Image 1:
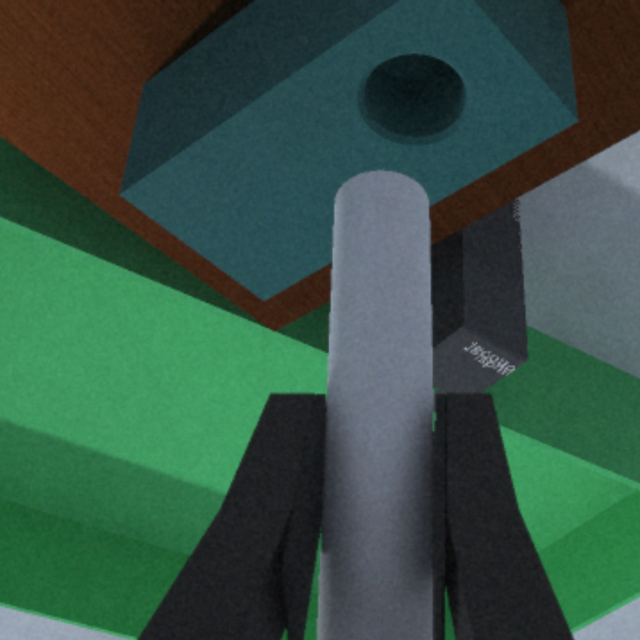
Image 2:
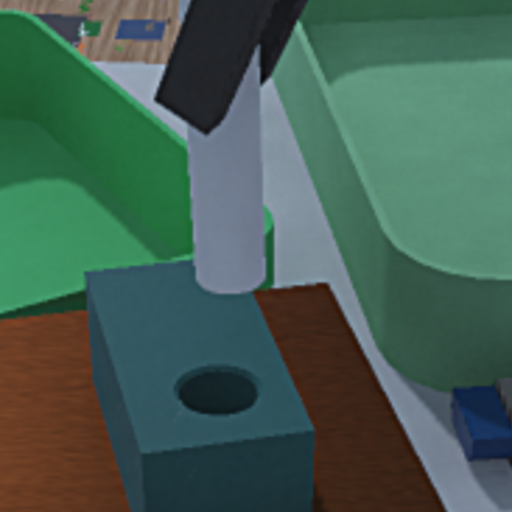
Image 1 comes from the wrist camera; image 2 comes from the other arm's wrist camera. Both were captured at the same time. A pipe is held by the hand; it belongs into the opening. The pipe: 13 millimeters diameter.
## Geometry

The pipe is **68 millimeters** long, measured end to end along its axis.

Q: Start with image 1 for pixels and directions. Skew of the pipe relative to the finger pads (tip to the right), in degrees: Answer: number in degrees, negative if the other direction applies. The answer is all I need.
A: -1

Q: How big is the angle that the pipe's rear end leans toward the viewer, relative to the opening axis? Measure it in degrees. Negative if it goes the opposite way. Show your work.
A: If it were straight, the pipe would be seen about 44° from end-on
It's seen about 45° from end-on
Its rear end leans 45 - 44 = 1° away from the viewer, so its tip points toward the viewer
So: -1

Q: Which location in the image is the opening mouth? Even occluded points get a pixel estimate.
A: (414, 100)

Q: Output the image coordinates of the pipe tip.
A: (382, 205)

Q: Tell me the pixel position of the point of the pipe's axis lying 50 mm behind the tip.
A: (378, 522)

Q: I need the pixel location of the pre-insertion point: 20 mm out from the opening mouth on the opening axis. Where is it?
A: (413, 194)

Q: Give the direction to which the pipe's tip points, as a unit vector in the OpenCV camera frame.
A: [-0.02, -0.83, 0.56]

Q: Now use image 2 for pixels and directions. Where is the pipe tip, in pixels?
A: (230, 275)

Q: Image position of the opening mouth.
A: (218, 389)

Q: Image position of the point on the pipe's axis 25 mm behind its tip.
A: (225, 151)

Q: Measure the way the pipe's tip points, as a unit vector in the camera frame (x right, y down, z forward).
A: [0.00, 0.74, 0.67]

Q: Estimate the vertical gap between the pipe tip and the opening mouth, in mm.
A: 23.0 mm

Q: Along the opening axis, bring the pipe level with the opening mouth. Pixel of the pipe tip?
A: (231, 379)

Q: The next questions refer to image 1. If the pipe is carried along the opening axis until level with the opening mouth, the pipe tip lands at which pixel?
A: (386, 96)
